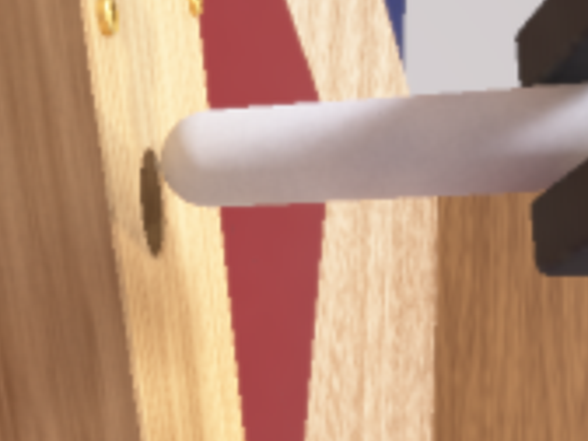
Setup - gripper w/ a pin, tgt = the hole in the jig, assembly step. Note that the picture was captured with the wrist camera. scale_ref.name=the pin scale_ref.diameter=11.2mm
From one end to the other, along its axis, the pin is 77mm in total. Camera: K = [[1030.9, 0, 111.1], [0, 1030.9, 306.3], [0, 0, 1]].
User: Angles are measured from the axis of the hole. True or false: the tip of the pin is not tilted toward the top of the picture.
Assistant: False
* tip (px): (162, 162)
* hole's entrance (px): (154, 204)
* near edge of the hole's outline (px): (141, 206)
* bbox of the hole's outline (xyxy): [141, 151, 166, 257]
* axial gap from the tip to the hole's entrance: 1 mm
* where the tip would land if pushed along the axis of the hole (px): (150, 163)
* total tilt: 2.1°
